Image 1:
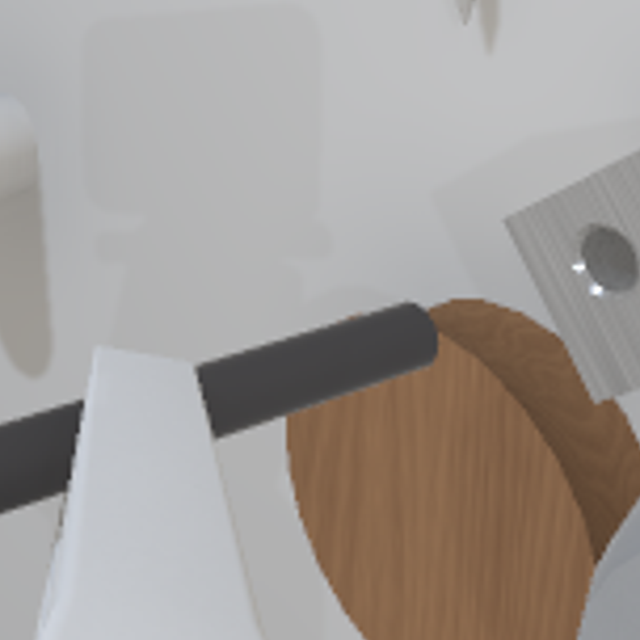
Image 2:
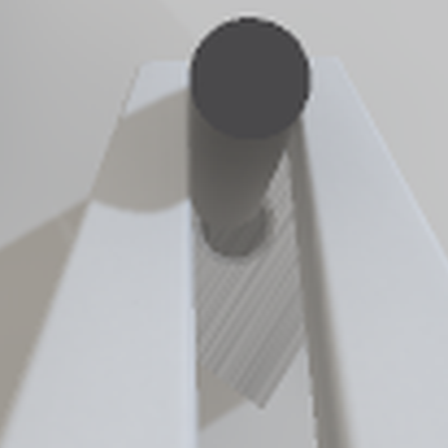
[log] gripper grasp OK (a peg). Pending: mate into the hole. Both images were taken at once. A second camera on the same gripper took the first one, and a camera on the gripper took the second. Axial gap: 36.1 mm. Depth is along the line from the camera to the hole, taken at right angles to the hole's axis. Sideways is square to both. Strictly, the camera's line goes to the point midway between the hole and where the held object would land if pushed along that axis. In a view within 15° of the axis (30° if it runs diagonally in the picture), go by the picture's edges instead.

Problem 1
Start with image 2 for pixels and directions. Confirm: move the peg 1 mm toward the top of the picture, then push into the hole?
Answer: Not yet. That move goes the wrong way. Swing the peg's rear end 3° to the left and 2° toward the bottom of the picture, pivoting on its tip. Move the peg 1 mm toward the bottom of the picture. Then slide it straight in.
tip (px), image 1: (414, 334)
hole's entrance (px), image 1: (605, 262)
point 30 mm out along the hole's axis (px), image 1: (457, 327)
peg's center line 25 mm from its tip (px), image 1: (252, 387)
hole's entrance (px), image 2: (234, 222)
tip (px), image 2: (226, 190)
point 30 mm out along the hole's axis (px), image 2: (227, 207)
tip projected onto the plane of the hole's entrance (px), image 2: (234, 211)
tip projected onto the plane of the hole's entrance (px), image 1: (597, 255)
